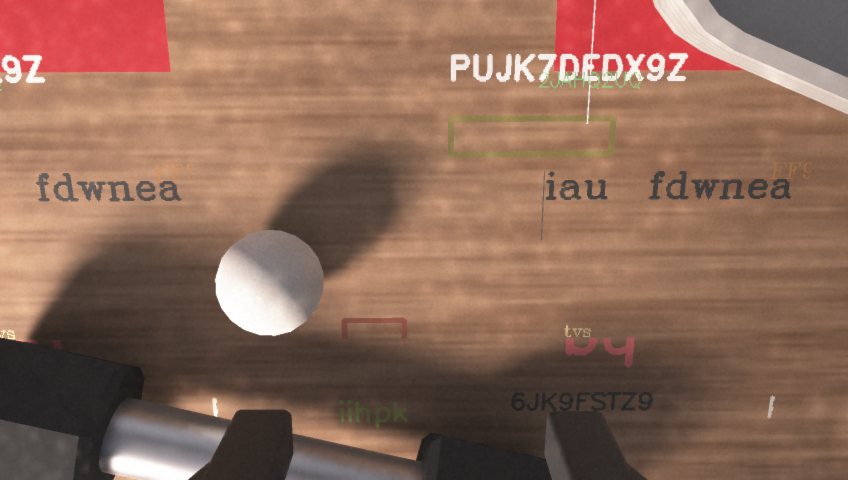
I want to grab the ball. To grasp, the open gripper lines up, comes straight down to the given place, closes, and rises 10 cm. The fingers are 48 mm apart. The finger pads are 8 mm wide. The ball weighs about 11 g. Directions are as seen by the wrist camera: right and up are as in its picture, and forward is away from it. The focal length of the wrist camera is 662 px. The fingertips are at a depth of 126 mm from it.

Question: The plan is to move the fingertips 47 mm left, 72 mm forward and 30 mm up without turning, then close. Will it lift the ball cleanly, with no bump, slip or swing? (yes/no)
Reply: no
